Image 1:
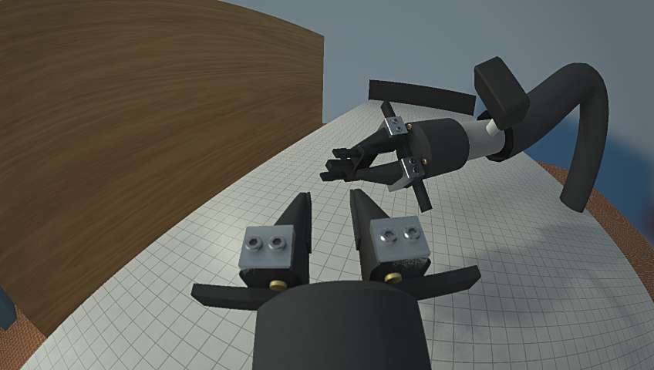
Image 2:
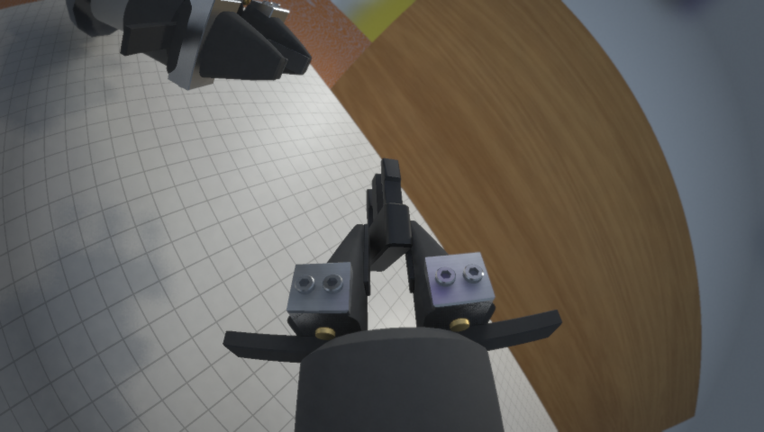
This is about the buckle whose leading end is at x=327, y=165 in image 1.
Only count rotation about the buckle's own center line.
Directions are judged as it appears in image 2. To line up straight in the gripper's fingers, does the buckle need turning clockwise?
no

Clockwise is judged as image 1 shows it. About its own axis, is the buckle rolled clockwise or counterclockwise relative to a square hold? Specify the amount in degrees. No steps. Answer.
counterclockwise, 19°

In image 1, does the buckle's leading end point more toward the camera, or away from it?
toward

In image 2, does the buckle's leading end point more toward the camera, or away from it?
away

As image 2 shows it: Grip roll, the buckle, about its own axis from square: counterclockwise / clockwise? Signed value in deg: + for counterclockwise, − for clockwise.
-19
